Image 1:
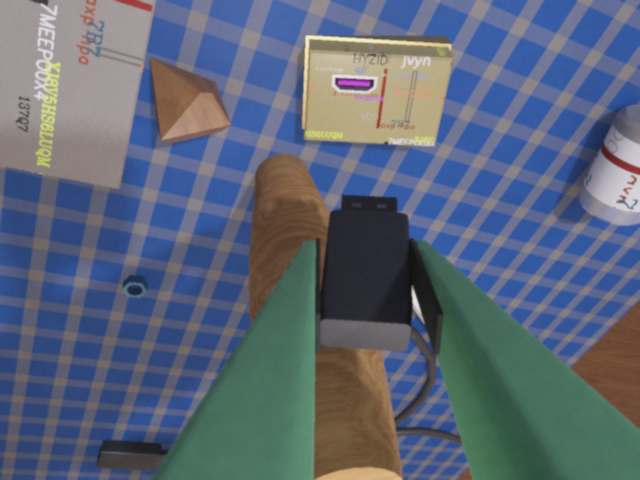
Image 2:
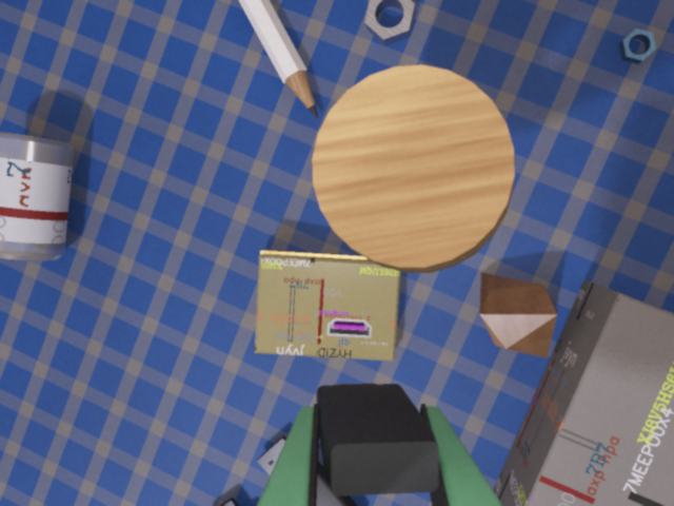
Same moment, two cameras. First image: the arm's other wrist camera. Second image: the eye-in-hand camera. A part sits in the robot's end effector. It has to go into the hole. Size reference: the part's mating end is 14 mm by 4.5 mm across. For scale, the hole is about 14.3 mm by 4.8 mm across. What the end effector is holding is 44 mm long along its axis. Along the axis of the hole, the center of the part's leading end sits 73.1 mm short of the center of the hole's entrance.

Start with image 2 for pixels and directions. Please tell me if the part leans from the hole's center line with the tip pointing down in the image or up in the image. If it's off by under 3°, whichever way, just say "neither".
neither
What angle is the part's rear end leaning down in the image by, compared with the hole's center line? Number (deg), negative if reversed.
-1
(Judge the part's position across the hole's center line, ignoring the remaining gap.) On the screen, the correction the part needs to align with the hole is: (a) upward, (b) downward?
(a) upward
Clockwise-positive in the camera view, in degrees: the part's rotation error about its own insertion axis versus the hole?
-3°
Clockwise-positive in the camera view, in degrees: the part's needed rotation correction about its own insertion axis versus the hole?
3°
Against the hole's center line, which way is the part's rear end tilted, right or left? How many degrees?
5° right
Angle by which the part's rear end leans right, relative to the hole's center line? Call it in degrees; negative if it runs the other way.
5
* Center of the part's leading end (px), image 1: (369,202)
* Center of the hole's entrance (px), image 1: (354,84)
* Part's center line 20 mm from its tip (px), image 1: (367,254)
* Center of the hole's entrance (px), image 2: (349,327)
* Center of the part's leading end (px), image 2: (354,392)
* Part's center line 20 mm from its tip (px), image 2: (365,420)
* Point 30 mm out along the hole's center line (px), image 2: (351,346)
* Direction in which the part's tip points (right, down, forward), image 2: [-0.08, -0.05, 1.00]
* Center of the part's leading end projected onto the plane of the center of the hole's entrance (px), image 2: (348,331)
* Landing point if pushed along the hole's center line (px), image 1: (355,81)
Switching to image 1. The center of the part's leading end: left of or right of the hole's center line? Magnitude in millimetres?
0.5 mm right
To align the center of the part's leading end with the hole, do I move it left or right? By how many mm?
0.5 mm left
